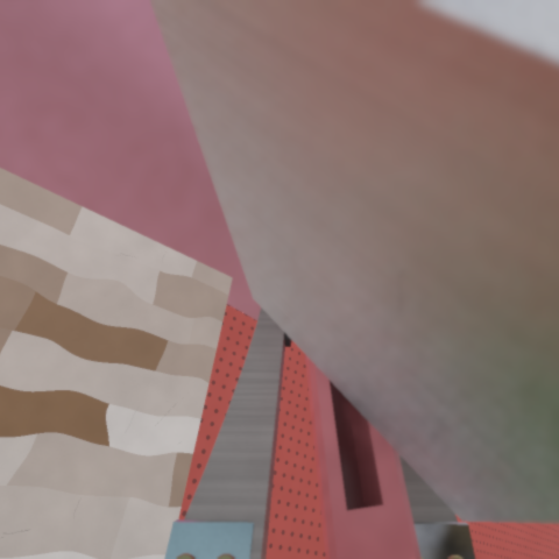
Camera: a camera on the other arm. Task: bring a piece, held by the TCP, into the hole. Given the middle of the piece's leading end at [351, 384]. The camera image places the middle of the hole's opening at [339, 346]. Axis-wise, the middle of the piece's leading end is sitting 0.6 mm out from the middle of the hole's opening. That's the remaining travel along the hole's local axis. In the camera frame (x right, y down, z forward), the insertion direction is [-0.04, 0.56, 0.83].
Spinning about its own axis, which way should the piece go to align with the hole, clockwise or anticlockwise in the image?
It should go clockwise.
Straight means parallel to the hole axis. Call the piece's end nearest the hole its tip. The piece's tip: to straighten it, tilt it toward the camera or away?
Toward, by 2°.
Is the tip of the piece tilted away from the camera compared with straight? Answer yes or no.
yes
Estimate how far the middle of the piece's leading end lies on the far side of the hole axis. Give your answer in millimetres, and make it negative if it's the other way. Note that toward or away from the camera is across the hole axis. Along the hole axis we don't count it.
-8.6
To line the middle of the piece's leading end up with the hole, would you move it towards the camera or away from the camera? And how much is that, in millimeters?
away, 8.6 mm
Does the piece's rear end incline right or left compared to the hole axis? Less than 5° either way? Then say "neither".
neither
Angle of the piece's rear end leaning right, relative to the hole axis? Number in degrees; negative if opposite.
-2
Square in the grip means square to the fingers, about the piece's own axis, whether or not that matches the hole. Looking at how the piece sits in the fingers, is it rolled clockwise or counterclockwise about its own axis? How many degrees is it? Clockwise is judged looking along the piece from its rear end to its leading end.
counterclockwise, 24°
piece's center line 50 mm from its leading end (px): [372, 251]
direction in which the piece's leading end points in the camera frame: [0.00, 0.54, 0.84]
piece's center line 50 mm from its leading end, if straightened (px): [386, 242]
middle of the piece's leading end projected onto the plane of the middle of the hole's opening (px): [350, 384]
